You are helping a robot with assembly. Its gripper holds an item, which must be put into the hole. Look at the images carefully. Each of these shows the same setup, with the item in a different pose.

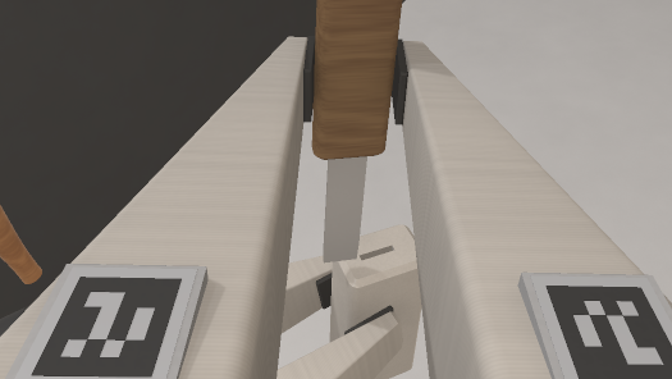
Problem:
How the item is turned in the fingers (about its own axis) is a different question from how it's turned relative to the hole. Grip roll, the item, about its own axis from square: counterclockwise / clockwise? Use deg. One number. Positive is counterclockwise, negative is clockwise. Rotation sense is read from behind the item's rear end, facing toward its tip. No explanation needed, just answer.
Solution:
+11

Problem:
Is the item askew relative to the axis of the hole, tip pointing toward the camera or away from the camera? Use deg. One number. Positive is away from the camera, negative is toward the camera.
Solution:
0

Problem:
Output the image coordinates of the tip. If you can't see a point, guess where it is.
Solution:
[340, 260]

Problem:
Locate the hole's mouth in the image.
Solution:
[377, 252]

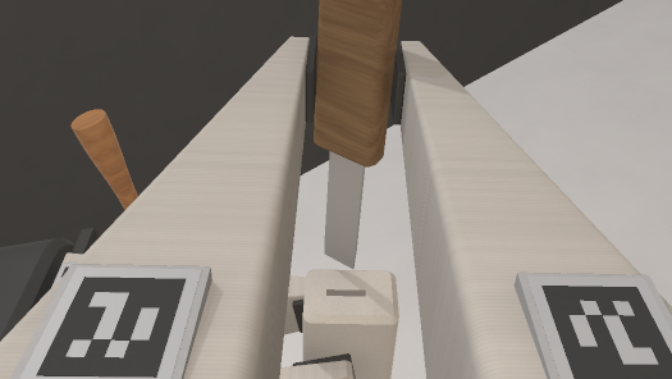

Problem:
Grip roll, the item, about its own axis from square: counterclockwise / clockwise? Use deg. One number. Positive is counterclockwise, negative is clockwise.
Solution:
-32

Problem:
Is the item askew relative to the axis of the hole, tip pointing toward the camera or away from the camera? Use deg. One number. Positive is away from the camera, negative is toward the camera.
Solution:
0

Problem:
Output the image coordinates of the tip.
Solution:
[339, 261]

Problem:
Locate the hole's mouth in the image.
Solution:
[346, 293]

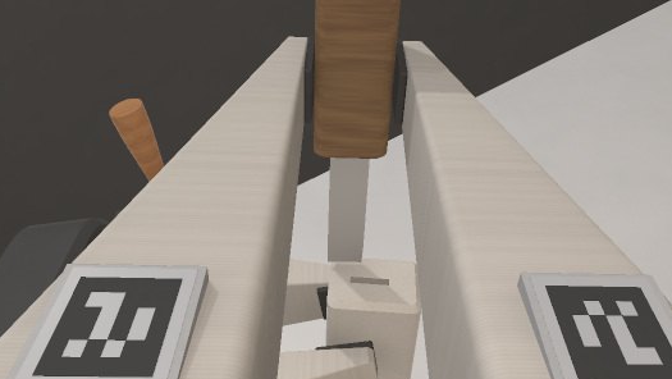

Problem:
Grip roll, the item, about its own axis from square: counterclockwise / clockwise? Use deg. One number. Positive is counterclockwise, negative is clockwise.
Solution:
0

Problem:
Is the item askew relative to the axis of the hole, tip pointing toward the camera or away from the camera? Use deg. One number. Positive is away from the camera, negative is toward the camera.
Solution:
0

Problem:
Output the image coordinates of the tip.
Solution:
[344, 261]

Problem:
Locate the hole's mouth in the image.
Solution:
[369, 280]

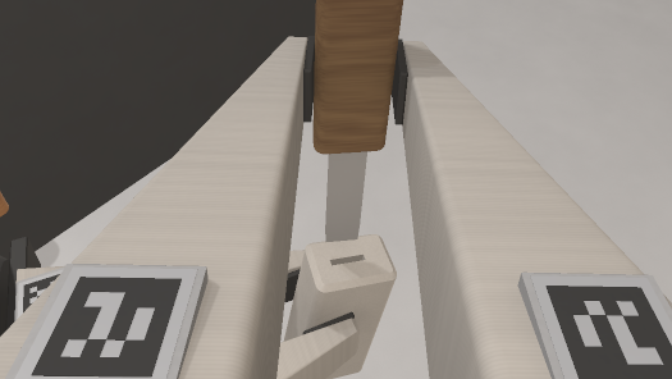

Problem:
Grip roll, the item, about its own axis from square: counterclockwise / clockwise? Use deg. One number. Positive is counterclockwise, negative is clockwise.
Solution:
+8

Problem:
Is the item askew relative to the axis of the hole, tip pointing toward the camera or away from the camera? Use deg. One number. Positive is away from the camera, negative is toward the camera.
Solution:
+6

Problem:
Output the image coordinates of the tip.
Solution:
[341, 240]

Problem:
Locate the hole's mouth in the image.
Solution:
[347, 259]

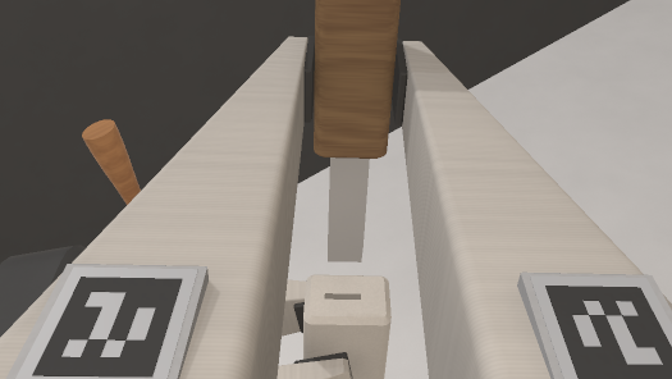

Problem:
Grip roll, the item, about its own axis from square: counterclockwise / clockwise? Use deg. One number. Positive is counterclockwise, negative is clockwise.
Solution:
0

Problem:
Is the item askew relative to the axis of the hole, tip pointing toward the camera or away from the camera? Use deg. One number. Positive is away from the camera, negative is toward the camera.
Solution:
0

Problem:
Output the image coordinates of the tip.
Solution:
[344, 261]

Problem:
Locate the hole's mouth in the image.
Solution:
[342, 296]

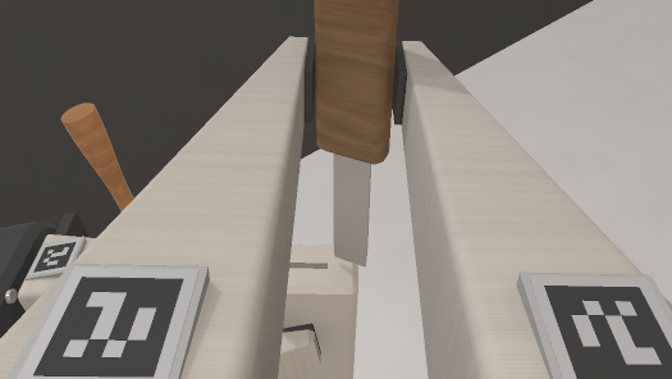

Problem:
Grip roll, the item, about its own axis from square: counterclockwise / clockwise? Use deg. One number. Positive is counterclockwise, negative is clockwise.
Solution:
-23

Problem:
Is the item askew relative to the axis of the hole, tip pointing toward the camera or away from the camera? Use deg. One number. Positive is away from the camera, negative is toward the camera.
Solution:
0

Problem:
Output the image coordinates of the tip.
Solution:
[350, 261]

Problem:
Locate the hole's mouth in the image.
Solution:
[308, 265]
